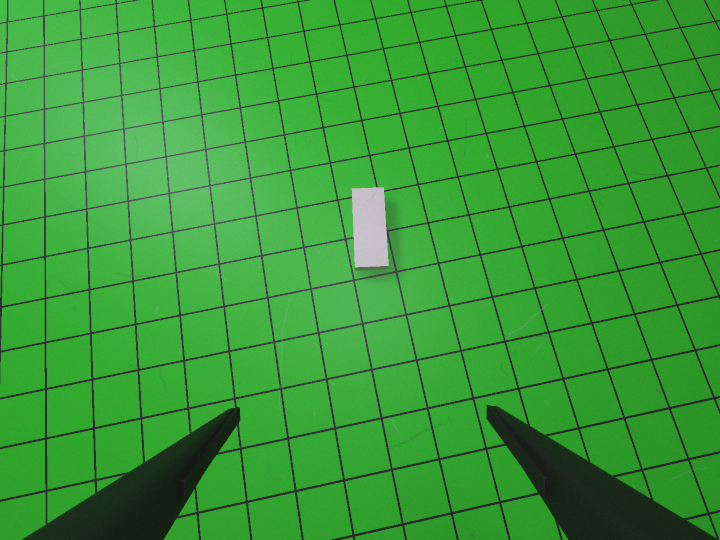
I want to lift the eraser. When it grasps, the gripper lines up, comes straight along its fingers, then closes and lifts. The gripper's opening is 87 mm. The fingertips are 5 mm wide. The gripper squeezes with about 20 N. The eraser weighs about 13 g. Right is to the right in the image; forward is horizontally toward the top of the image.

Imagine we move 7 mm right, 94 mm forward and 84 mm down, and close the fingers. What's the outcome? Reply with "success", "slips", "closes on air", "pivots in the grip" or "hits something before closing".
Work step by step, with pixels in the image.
Open fingertips: (310, 232) and (433, 230)
Their height above the table: 7 mm
Way in: clear.
The fingers overlap it by 6 mm from their tips.
Width at the pads: 22 mm
Once gripped, the pads press on it head-on.
Weight: about 13 g
Center of mass: (369, 229)
The pads can hold that.
Answer: success

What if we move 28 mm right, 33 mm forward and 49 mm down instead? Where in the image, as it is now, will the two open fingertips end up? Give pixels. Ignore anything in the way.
(335, 320) and (494, 318)

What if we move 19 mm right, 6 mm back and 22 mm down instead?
(306, 412) and (510, 410)

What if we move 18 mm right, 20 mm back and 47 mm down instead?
(311, 425) and (483, 424)

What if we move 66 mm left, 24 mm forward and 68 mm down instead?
(182, 335) and (325, 333)

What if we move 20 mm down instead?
(260, 398) and (465, 396)

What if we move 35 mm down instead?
(271, 389) and (454, 388)

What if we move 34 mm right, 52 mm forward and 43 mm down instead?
(344, 283) and (506, 281)

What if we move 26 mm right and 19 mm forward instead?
(314, 359) and (553, 356)
